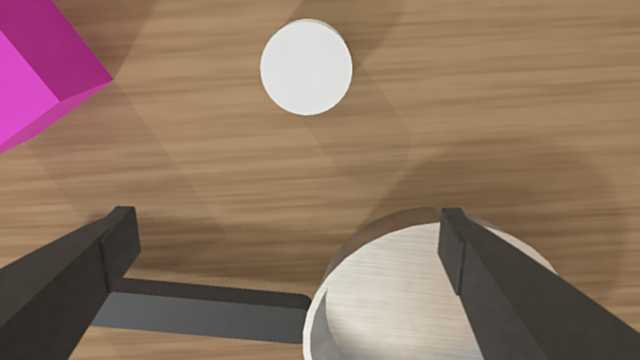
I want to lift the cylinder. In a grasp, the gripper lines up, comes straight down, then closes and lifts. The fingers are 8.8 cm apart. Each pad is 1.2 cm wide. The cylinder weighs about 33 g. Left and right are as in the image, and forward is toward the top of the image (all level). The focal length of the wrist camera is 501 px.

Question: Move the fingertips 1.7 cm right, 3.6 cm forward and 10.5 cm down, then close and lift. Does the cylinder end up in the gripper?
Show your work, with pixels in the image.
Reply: Open fingertips: (243, 61) and (432, 62)
Their height above the table: 1.3 cm
Way in: clear.
The fingers overlap it by 1.6 cm from their tips.
Width at the pads: 3.9 cm
Once gripped, the pads press on it head-on.
Weight: about 33 g
Center of mass: (307, 65), 0.2 cm horizontally from the middle of where it's gripped
The pads can hold that.
Answer: Yes.

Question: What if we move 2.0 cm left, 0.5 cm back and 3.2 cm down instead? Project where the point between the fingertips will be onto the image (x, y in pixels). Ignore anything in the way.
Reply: (238, 203)

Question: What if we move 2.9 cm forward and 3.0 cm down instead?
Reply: (292, 111)

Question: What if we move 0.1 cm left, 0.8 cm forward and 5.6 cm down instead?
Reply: (294, 149)

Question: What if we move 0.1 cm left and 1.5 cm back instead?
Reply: (287, 274)

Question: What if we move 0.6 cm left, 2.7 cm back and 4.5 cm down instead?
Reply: (283, 242)

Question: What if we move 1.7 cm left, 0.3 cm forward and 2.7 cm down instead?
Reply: (242, 188)

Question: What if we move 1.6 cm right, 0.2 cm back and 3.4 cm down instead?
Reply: (340, 192)

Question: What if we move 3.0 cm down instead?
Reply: (294, 192)
